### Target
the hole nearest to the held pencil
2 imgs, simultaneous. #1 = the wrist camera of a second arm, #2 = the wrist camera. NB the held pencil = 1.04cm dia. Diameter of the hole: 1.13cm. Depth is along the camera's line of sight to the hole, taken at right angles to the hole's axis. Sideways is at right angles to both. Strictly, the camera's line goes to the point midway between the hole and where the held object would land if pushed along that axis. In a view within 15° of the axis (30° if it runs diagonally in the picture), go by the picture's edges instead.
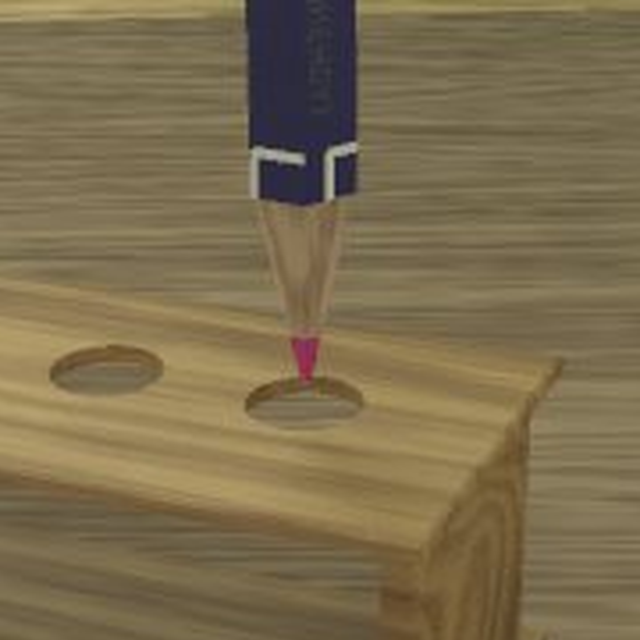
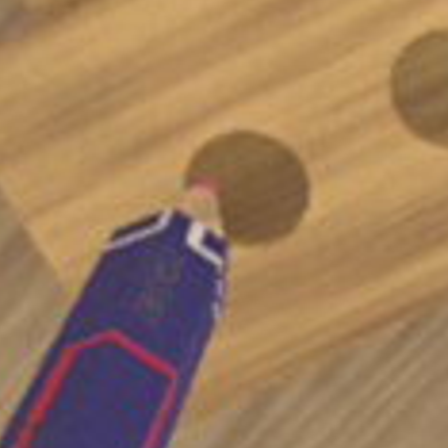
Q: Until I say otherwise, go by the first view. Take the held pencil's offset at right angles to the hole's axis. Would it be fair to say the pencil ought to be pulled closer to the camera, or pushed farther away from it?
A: pushed
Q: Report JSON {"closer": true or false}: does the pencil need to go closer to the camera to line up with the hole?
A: {"closer": false}
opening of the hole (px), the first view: (304, 403)
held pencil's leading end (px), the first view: (306, 377)
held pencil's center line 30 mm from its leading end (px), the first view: (300, 46)
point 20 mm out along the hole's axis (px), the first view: (300, 196)
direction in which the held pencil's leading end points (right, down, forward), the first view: [0.05, 0.79, 0.61]
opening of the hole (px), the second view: (246, 189)
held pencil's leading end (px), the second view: (207, 185)
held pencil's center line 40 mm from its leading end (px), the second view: (113, 385)
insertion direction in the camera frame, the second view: [-0.05, -0.36, 0.93]
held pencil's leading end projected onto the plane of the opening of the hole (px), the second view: (215, 169)
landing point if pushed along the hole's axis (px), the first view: (306, 419)
